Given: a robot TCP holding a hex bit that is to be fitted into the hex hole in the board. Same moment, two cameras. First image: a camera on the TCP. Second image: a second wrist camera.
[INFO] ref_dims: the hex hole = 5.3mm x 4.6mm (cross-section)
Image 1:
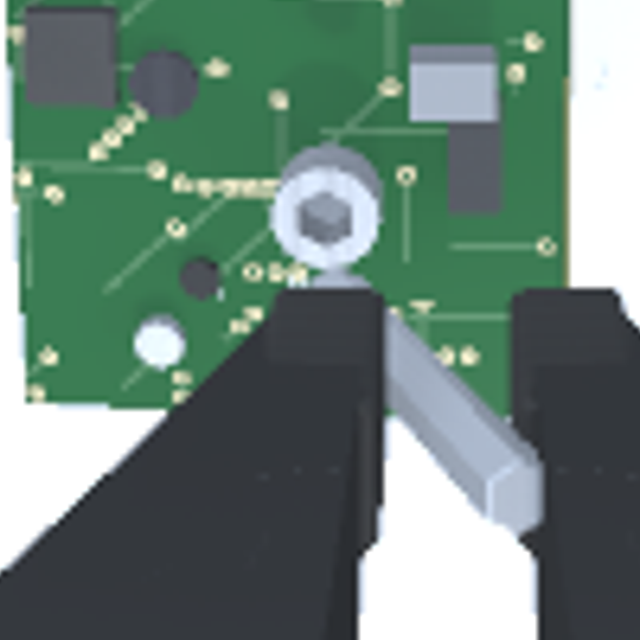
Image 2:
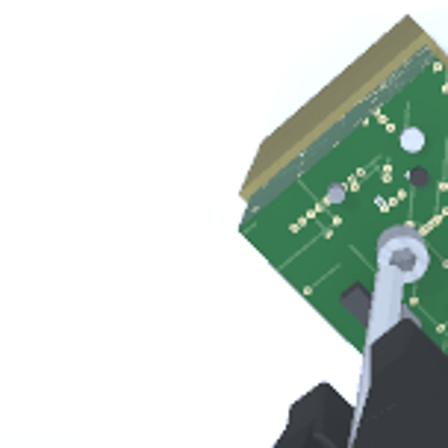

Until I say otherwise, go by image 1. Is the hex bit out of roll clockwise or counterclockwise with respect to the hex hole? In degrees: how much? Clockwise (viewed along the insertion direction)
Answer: Can't tell exactly from this view: probably between 5.0° clockwise and 22.0° counterclockwise. A closer look or another angle would help.
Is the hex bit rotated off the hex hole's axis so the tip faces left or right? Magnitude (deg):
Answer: left, 14.7°
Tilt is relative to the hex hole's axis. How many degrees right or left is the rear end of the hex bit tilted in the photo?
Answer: 14.7° right.
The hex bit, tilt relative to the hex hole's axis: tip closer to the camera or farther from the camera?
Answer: farther
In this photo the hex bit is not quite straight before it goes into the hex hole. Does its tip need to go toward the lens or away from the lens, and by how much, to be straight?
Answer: Toward the lens, 10.0°
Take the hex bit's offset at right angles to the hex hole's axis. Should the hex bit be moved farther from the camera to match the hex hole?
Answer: No
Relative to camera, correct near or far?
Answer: Near
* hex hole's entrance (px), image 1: (325, 219)
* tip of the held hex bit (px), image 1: (334, 292)
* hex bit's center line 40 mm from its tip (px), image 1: (484, 457)
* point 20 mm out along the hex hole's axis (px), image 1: (307, 309)
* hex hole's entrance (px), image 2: (403, 260)
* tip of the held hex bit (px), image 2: (390, 274)
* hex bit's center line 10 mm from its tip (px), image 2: (385, 311)
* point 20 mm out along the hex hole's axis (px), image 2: (411, 304)
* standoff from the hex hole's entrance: 9.7 mm
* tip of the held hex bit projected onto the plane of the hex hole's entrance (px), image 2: (387, 254)
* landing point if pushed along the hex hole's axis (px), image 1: (341, 249)
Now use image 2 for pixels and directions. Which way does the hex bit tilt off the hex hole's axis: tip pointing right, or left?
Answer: right
